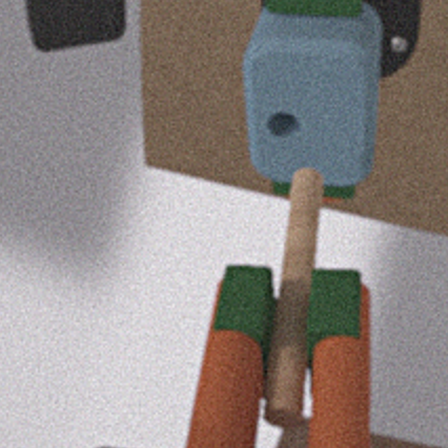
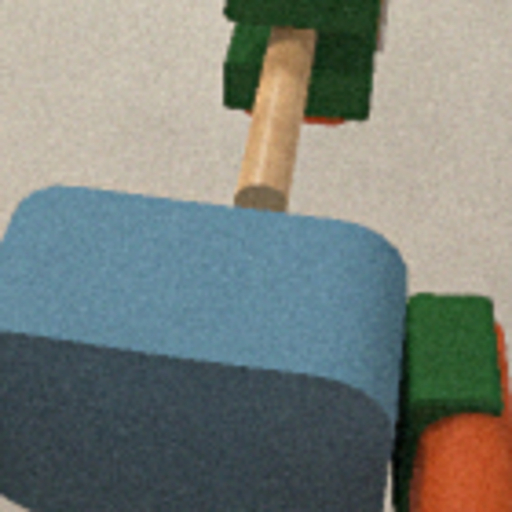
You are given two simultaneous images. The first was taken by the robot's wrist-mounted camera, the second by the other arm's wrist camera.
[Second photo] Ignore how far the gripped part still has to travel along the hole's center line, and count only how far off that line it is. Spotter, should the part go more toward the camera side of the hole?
Yes
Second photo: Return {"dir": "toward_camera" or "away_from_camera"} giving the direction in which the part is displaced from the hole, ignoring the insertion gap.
{"dir": "away_from_camera"}
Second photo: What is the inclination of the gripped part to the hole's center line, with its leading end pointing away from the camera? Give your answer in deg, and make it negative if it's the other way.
-3
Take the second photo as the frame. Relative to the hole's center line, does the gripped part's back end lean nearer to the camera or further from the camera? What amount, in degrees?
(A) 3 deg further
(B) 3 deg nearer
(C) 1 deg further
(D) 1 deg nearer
A
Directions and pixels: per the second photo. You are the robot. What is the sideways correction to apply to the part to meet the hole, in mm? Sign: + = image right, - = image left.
-3 mm
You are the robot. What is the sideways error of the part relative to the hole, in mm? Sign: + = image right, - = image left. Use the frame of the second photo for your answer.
+3 mm
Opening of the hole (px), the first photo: (283, 125)
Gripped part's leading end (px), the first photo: (308, 179)
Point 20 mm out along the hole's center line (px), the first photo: (269, 180)
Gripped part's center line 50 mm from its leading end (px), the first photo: (288, 366)
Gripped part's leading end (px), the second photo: (260, 205)
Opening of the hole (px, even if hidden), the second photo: (221, 252)
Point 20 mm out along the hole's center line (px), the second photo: (250, 136)
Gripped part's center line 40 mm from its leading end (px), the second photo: (294, 32)
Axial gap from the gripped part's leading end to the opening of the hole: 17 mm
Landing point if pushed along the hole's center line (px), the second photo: (237, 305)
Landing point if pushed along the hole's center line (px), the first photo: (317, 133)
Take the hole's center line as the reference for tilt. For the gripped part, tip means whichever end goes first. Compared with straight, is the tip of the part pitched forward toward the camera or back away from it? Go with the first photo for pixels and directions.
The tip is pitched back away from the camera.
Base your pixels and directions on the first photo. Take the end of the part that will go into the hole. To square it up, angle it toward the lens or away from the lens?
Toward the lens
